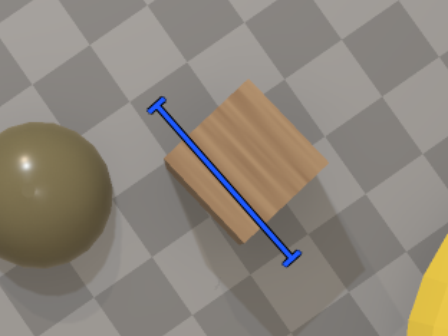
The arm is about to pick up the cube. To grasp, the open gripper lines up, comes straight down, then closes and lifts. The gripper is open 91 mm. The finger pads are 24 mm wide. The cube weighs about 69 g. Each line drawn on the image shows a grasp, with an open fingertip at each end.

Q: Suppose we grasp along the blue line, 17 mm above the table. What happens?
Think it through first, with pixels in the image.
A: Open fingertips: (156, 105) and (291, 258)
Way in: clear.
The fingers overlap it by 32 mm from their tips.
Width at the pads: 50 mm
Once gripped, the pads press on it about 10° from head-on.
Weight: about 69 g
Center of mass: (243, 165), 11 mm horizontally from the middle of where it's gripped
The pads can hold that.
Answer: It's held firmly, and lifts cleanly.
